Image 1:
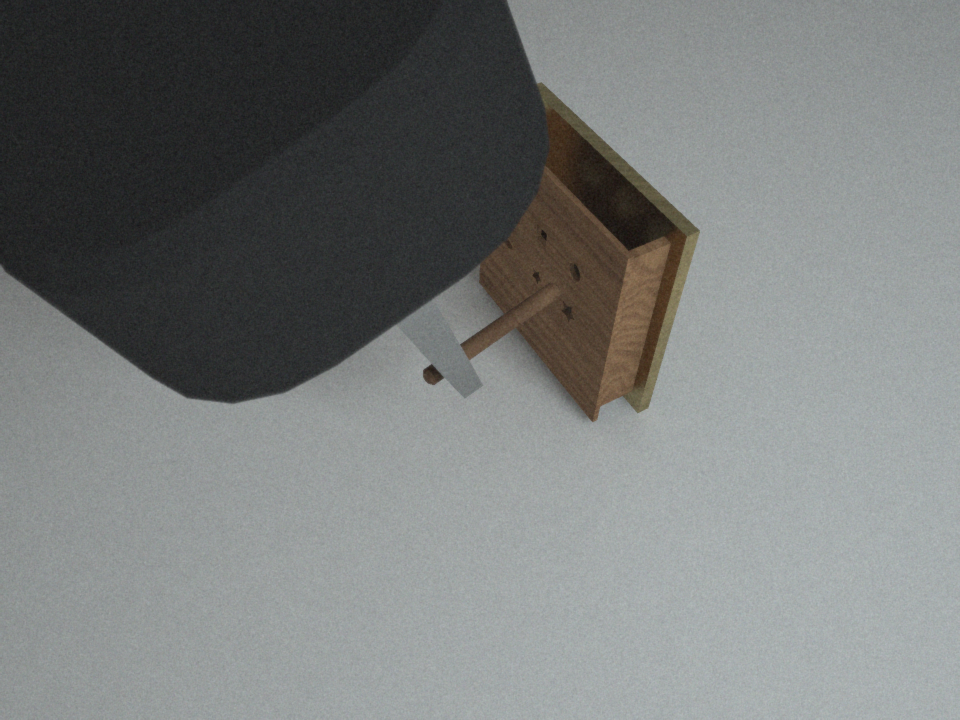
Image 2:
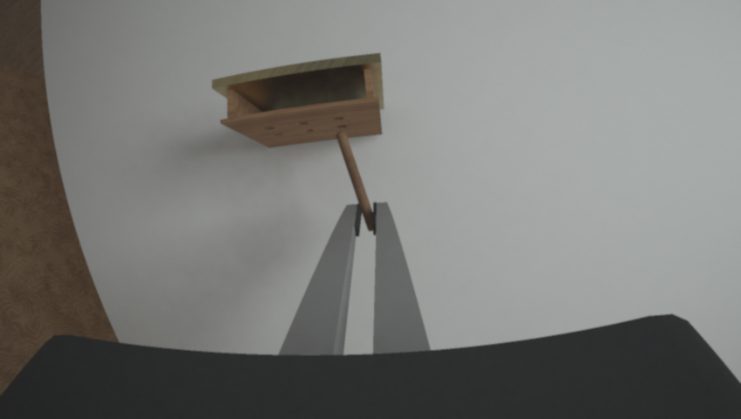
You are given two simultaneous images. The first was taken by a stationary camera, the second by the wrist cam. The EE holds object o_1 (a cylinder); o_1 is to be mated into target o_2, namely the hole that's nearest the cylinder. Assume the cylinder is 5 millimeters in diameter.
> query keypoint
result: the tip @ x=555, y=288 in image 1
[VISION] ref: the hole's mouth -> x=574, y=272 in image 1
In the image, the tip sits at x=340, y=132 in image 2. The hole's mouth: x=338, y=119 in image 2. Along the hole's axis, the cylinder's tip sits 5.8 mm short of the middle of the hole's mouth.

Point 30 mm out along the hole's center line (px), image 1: x=483, y=309
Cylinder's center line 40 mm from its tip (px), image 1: x=453, y=360
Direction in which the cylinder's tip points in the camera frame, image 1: [0.72, -0.51, 0.47]
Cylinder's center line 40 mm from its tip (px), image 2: x=366, y=211
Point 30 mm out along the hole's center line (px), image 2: x=343, y=181
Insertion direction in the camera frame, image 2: [-0.10, -1.00, 0.00]
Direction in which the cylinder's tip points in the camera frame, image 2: [-0.32, -0.95, 0.02]
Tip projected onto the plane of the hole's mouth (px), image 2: x=339, y=121
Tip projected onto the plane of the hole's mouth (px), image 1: x=572, y=281
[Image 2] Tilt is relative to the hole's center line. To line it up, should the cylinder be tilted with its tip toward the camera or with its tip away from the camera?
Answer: Tilt it 2° with its tip toward the camera.
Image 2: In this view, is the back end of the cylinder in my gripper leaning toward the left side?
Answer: No
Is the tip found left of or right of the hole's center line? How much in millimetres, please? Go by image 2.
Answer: 0 mm
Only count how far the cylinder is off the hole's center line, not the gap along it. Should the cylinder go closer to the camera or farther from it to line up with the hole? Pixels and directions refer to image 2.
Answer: Closer
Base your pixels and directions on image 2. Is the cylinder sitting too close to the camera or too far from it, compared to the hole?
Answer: Too far
